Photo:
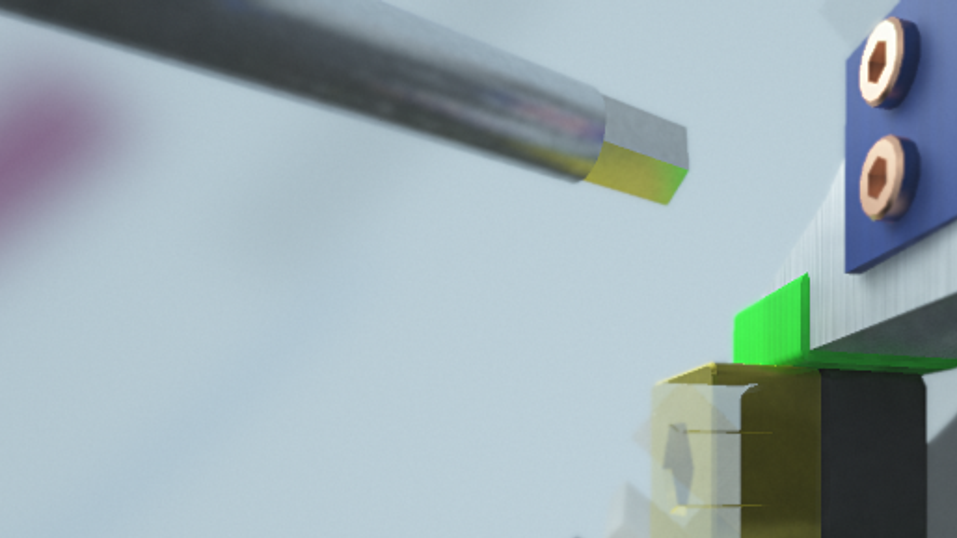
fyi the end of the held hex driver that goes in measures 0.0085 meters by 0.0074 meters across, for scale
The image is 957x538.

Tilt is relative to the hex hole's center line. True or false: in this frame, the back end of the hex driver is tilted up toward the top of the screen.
True

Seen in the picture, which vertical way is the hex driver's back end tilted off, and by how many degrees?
Up, 4°

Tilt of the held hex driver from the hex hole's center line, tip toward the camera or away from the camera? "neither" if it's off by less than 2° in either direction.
Away

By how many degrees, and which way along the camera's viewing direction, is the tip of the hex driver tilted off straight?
20° away from the camera

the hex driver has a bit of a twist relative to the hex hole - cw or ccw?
cw

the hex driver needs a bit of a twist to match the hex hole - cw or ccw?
ccw
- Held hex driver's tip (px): [668, 165]
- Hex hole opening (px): [677, 468]
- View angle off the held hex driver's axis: 56°
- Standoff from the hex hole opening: 2.4 mm
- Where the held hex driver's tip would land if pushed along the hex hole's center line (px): [692, 169]
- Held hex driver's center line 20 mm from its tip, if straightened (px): [453, 131]
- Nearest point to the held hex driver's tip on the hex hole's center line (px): [655, 468]
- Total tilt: 20°
